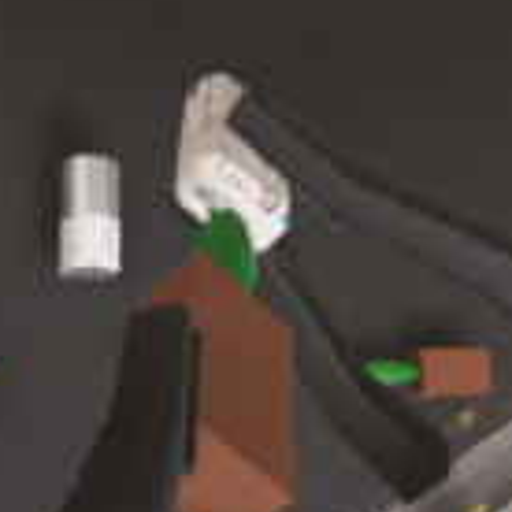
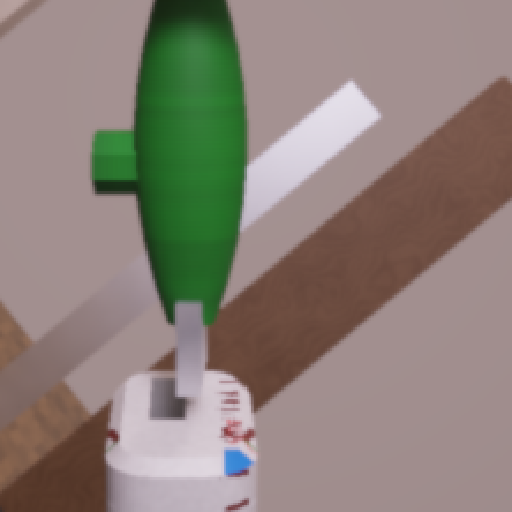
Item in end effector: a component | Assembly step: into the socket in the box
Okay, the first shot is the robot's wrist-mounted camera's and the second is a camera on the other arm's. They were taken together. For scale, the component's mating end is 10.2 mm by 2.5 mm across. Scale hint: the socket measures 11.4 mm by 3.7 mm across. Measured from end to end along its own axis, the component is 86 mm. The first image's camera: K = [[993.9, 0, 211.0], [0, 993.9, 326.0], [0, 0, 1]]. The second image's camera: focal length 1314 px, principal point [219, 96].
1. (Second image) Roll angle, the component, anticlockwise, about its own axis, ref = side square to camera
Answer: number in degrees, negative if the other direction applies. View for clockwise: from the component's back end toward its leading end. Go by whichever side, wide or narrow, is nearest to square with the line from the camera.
-3
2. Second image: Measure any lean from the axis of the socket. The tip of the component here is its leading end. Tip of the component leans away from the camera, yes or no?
No
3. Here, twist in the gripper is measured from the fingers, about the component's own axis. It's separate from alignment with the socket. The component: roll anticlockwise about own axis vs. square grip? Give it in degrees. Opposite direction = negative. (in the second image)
28
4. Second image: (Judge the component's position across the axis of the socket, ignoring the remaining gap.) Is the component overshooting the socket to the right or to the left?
right
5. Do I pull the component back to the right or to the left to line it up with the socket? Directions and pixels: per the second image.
left
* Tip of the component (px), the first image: [229, 204]
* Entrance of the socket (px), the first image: [216, 202]
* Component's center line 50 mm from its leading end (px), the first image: [216, 336]
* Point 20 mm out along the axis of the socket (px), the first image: [213, 249]
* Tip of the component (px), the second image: [191, 380]
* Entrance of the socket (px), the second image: [167, 398]
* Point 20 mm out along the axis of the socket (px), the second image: [167, 210]
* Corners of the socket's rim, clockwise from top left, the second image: [151, 378], [185, 378], [185, 419], [148, 419]
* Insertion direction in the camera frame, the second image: [-0.01, 0.99, 0.15]
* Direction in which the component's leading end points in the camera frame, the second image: [0.00, 0.99, 0.12]
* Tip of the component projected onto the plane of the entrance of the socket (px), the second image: [191, 404]
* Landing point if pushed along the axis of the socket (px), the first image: [229, 199]
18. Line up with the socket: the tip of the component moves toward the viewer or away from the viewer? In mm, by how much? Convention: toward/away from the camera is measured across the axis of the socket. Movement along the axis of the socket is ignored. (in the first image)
Away, 0.9 mm
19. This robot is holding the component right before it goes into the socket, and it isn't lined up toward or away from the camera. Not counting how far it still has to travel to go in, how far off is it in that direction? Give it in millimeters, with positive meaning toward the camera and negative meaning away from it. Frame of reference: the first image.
+0.9 mm
